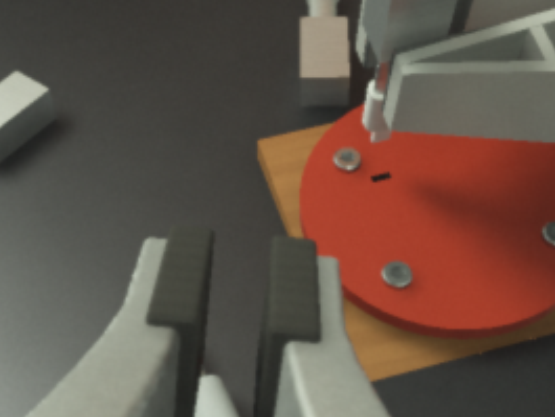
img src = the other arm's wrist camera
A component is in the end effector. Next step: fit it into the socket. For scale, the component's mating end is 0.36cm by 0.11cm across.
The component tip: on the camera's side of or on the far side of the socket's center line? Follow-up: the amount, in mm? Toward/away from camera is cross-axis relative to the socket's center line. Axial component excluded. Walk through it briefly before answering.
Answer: Leading end at (380, 139), socket at (381, 177)
Gap along the axis ≈ 8.8 mm
Pushed straight in, it lands at (375, 168)
Its miss has a component of 8.4 px away from the camera
Scale that way ≈ 3.9 px/mm
Offset = 8.4 / 3.9 = 2.2 mm
So: Far side, 2.2 mm

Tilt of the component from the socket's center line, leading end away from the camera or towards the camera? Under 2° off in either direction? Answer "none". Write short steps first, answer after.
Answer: If it were straight, the component would be seen about 41° from end-on
It's seen about 35° from end-on
Its back end leans 41 - 35 = 6° towards the camera, so its leading end points away from the camera
So: Away

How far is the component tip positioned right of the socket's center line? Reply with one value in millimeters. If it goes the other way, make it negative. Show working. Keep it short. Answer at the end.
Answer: Leading end at (380, 139), socket at (381, 177)
Gap along the axis ≈ 8.8 mm
Pushed straight in, it lands at (375, 168)
Its miss has a component of 6.9 px left
Scale that way ≈ 5.0 px/mm
Offset = 6.9 / 5.0 = 1.4 mm
So: -1.4

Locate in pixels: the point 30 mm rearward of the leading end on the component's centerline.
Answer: (402, 33)

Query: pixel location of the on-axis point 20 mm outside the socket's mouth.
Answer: (393, 108)

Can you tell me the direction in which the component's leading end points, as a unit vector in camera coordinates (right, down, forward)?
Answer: [0.02, 0.40, 0.92]

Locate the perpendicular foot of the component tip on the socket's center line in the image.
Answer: (386, 148)

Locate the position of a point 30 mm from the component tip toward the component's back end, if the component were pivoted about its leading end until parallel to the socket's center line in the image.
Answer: (400, 17)

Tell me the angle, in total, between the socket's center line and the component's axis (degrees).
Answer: 7°
